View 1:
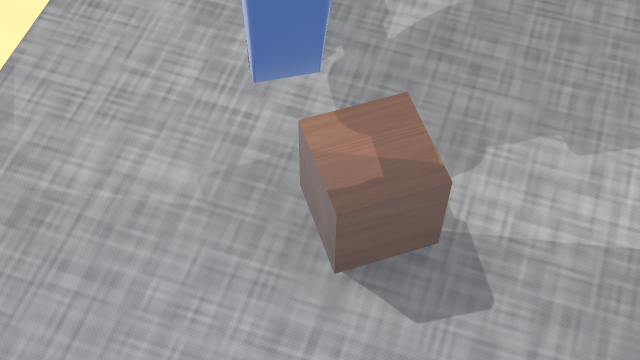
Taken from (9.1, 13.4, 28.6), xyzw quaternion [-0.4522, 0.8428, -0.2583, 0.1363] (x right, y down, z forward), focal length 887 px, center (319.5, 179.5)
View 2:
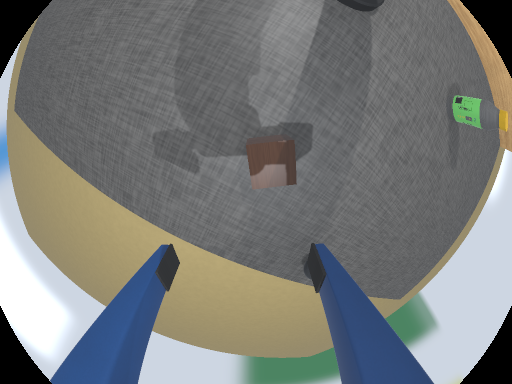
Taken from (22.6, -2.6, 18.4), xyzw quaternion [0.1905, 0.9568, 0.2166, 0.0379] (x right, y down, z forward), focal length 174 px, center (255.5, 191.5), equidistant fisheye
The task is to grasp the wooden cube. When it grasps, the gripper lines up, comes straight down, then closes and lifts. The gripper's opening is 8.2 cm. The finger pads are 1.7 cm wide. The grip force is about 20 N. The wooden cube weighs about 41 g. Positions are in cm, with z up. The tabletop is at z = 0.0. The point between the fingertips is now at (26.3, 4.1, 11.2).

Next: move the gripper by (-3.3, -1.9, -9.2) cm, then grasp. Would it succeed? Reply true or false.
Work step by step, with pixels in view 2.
Open fingertips: (227, 163) and (309, 162)
Their height above the table: 2.0 cm
Way in: clear.
The fingers overlap it by 2.1 cm from their tips.
Width at the pads: 4.2 cm
Once gripped, the pads press on it about 5° from head-on.
Weight: about 41 g
Center of mass: (270, 159), 0.3 cm horizontally from the middle of where it's gripped
The pads can hold that.
Answer: true
